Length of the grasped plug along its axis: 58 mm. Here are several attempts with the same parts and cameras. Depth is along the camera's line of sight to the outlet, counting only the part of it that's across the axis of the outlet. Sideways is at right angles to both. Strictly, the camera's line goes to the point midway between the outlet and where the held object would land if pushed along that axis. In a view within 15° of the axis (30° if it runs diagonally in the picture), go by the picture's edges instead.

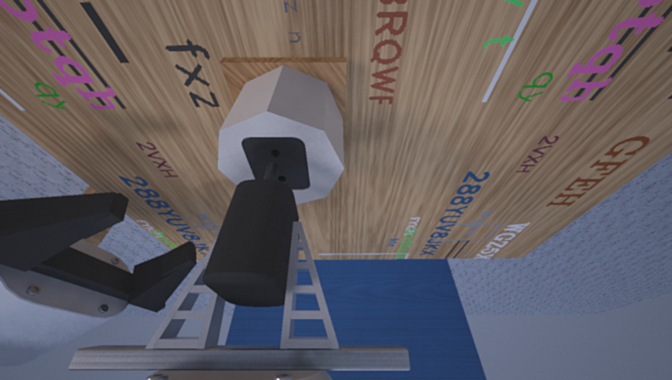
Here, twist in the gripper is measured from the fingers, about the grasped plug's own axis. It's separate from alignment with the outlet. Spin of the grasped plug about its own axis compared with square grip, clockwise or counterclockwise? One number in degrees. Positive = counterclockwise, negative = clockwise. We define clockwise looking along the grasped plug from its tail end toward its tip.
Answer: 0
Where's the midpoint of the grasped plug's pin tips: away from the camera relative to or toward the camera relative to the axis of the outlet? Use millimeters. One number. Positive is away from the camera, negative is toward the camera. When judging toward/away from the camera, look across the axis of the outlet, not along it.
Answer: 0.0
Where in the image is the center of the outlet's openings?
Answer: (279, 166)
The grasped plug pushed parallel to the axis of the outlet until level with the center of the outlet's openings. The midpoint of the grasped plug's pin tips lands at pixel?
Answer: (279, 166)

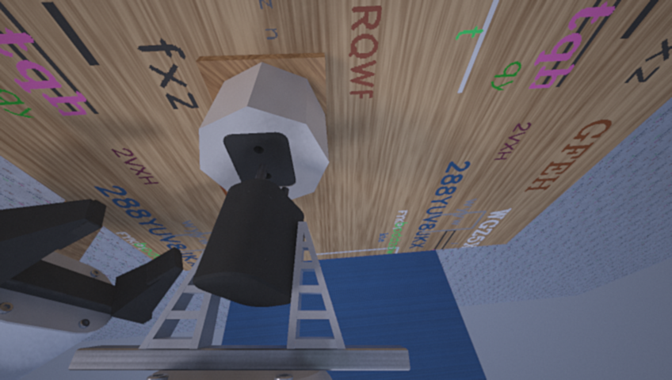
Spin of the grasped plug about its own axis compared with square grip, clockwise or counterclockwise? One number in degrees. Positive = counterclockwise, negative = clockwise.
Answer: +24
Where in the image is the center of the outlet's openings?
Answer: (263, 163)
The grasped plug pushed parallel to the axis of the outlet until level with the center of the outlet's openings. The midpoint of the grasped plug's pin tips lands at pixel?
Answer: (276, 165)

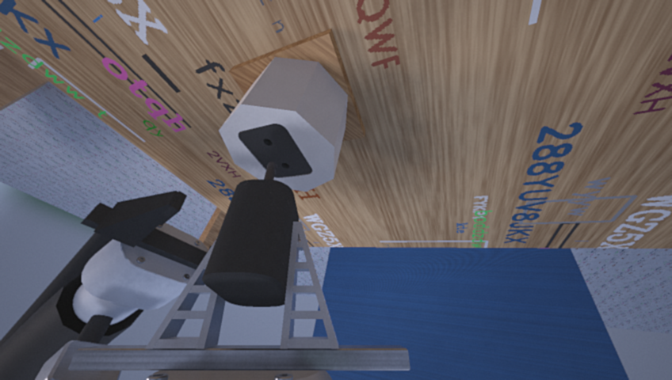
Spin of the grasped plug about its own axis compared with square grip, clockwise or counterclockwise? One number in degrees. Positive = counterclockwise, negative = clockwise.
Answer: 0
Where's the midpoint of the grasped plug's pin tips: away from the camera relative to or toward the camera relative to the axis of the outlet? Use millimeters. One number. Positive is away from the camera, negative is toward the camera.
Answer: -4.8
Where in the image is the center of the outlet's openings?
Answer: (277, 154)
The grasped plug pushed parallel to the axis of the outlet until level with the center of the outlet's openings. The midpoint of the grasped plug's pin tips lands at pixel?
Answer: (286, 153)

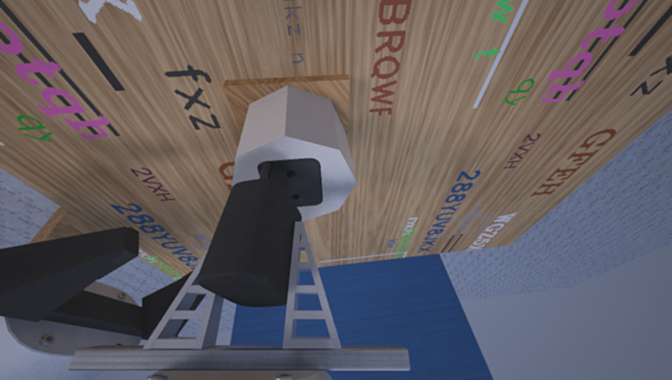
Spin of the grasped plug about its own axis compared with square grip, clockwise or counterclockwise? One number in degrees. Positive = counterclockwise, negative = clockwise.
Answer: +12
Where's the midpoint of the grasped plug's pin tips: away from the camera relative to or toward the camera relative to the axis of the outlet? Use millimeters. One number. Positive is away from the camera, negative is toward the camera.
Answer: -6.4
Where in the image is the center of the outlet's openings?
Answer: (293, 186)
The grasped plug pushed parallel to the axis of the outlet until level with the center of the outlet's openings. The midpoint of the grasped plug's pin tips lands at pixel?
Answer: (275, 177)

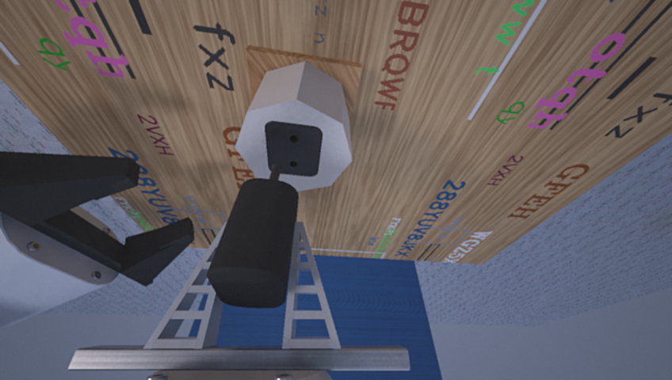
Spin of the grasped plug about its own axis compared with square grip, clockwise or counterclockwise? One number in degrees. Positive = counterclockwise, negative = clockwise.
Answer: -10
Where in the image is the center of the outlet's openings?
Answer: (293, 152)
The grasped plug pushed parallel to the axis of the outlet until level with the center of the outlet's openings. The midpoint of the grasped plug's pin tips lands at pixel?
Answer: (283, 151)

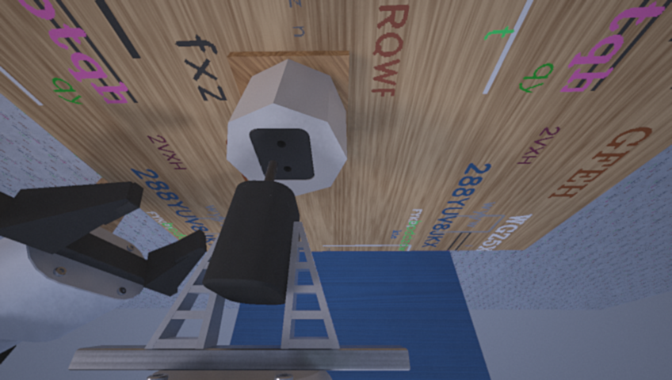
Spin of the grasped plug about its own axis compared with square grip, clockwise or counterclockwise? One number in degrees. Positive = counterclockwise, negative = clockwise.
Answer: 0
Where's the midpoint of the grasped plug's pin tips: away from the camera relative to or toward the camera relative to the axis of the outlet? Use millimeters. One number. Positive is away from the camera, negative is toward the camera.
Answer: -2.5
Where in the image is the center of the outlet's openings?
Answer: (284, 157)
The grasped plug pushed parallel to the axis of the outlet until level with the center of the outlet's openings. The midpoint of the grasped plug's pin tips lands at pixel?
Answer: (283, 153)

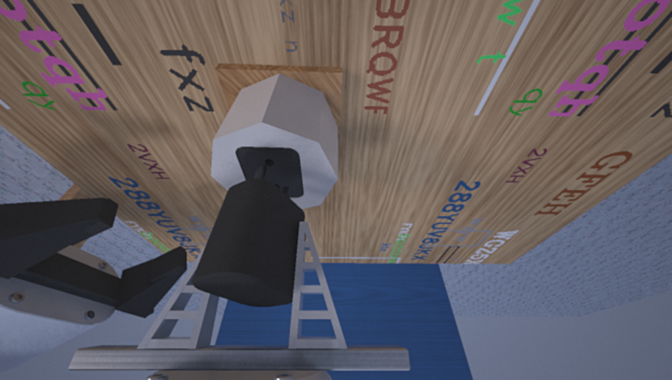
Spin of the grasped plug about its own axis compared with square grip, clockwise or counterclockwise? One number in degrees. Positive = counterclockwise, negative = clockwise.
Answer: +28
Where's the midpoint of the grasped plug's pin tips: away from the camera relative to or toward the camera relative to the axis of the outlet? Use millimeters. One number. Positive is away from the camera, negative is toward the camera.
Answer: -3.9
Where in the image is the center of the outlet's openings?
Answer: (272, 175)
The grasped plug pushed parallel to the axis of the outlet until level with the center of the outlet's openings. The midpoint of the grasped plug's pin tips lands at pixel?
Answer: (276, 171)

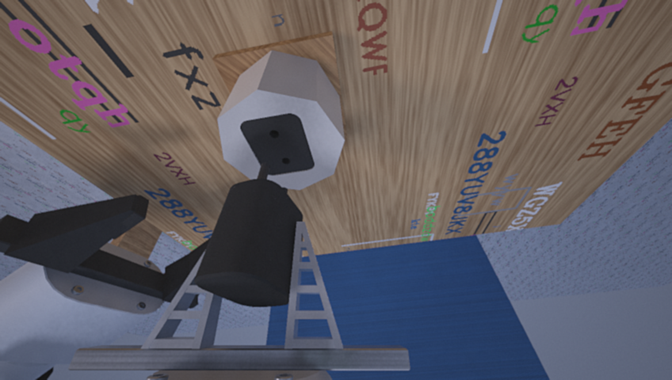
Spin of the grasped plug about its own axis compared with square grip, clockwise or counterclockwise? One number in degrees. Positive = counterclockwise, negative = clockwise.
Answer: +18
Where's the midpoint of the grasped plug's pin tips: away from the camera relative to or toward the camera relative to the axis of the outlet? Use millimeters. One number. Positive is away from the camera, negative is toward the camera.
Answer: +5.9
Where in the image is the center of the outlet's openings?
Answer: (280, 148)
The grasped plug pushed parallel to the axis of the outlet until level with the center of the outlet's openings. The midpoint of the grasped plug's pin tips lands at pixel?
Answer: (279, 156)
